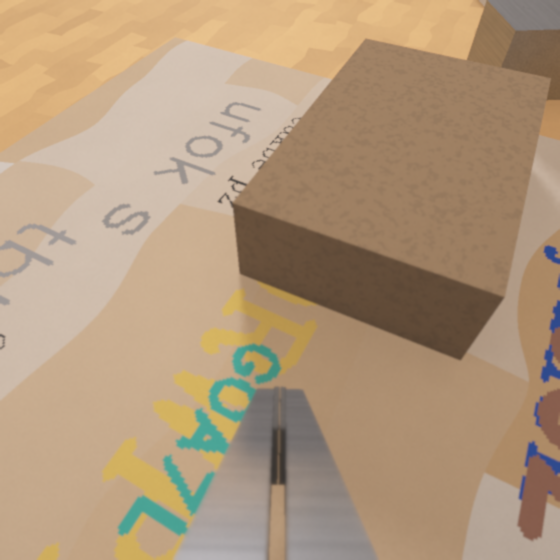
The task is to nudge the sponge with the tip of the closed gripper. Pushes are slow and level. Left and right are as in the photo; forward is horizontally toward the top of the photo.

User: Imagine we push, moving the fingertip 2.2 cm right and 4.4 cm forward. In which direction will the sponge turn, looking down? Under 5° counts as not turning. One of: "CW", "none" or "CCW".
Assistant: none

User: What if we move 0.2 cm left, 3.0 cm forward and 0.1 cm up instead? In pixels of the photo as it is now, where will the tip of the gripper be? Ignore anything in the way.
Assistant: [273, 297]

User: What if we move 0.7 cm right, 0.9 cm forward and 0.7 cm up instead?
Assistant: [310, 358]
